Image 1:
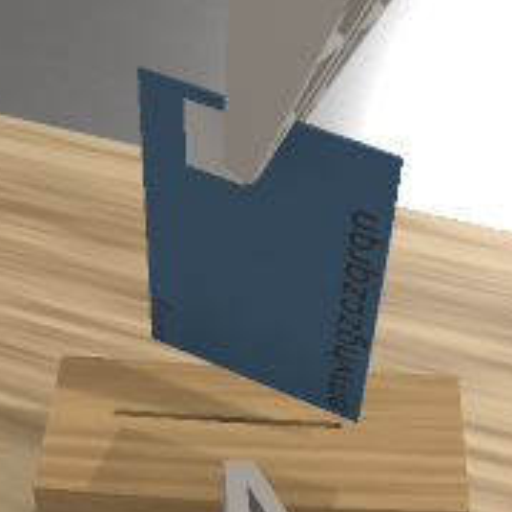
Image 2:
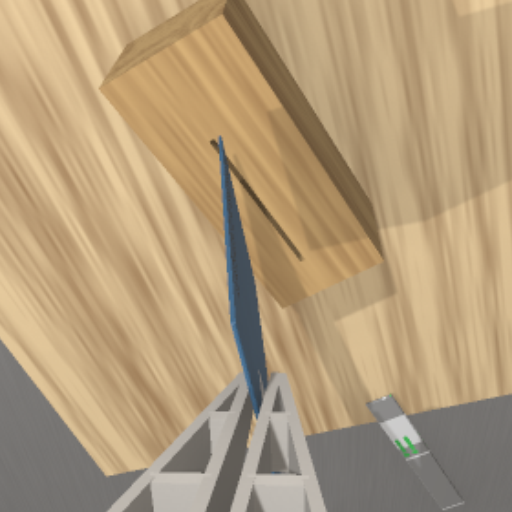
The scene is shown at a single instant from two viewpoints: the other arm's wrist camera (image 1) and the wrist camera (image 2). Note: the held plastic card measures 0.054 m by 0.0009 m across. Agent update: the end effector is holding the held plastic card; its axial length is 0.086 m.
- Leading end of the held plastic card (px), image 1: (253, 379)
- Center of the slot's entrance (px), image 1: (226, 419)
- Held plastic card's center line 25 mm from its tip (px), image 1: (256, 314)
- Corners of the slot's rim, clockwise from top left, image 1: (115, 409), (339, 422), (339, 428), (114, 415)
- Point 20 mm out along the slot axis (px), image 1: (228, 362)
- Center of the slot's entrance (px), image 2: (260, 204)
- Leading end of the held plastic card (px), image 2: (238, 215)
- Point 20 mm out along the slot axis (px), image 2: (258, 240)
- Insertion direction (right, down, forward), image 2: [-0.08, -0.57, 0.82]
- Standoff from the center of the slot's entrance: 0.0104 m
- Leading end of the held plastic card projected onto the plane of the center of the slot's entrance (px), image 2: (240, 197)
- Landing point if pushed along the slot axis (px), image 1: (251, 408)

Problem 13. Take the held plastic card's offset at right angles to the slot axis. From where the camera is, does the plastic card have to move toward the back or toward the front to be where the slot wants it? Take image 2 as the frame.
back

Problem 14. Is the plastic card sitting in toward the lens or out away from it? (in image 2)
in

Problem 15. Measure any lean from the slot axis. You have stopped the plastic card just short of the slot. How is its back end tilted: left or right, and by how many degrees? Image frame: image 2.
Right, 6°

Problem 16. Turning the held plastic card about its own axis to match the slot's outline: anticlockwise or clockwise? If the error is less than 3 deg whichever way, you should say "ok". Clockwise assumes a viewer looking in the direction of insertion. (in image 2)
Anticlockwise

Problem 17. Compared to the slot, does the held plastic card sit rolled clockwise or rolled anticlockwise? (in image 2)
Clockwise

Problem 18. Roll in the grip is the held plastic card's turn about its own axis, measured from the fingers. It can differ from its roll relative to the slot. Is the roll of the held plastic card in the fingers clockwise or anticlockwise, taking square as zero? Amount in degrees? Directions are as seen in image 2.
7 deg anticlockwise

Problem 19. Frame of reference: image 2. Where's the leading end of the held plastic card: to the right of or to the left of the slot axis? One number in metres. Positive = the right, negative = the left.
-0.0067

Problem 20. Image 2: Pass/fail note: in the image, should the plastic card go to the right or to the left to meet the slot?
To the right

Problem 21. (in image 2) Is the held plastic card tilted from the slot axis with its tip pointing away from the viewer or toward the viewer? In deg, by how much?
5 deg away

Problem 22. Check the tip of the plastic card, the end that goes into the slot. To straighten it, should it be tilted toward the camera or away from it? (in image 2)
Toward the camera

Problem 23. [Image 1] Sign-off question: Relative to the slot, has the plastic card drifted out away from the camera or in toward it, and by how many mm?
Out away from the camera, 3.9 mm

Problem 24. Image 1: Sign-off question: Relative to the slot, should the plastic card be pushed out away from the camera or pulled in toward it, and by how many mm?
In toward the camera, 3.9 mm
